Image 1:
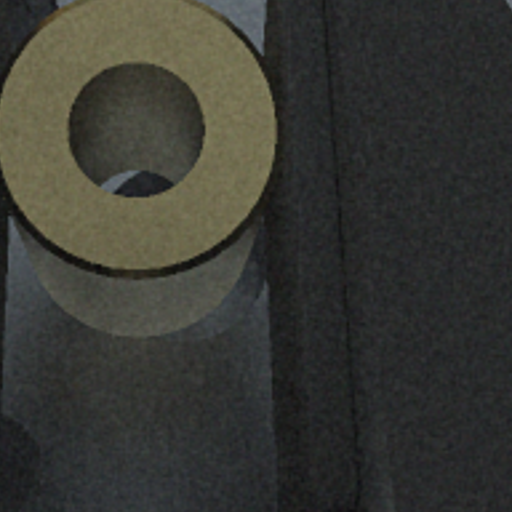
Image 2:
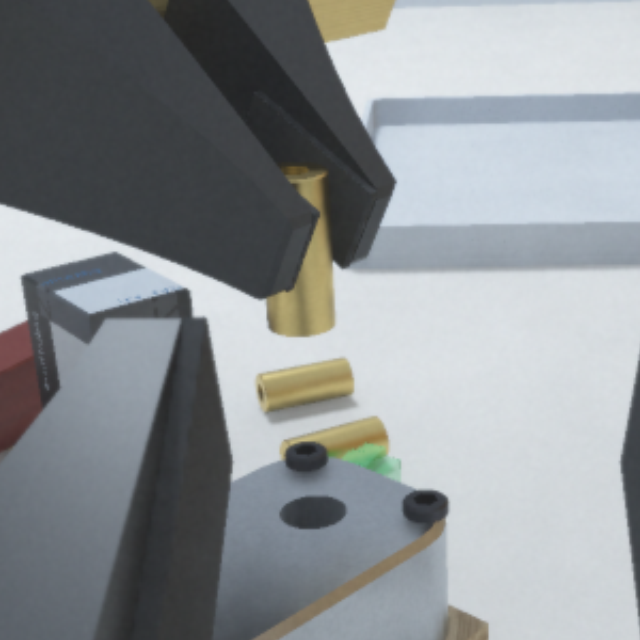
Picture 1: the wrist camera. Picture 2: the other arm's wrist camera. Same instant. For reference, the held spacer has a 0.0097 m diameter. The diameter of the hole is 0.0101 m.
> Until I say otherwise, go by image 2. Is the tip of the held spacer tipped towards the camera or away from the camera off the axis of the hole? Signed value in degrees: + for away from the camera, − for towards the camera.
+0.2
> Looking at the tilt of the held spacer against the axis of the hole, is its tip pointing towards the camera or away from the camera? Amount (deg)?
away, 0.2°
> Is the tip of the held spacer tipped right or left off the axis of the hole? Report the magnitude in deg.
left, 0.5°
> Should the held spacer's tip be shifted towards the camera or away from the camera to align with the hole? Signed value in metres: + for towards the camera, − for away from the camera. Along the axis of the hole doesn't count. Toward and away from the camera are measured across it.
+0.003
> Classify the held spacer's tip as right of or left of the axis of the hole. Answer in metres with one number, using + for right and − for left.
0.000
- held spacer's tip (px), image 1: (138, 222)
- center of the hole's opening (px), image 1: (181, 250)
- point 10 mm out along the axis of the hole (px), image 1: (184, 228)
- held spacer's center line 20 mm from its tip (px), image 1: (136, 141)
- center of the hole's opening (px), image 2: (313, 512)
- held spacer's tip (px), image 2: (301, 324)
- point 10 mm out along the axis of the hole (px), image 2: (309, 452)
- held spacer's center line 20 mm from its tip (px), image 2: (293, 187)
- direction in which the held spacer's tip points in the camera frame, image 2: [0.02, 0.90, 0.43]
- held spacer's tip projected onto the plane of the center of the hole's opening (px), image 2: (314, 501)
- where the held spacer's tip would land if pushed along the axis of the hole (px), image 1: (138, 288)
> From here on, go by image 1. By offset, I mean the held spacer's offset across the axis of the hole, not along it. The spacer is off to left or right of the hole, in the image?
Left
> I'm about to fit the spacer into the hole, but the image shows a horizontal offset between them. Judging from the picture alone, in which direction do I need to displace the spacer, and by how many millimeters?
Right, 2 mm.
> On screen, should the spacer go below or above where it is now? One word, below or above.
above
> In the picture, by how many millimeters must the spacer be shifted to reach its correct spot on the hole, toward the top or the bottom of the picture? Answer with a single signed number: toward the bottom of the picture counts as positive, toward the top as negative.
-2 mm
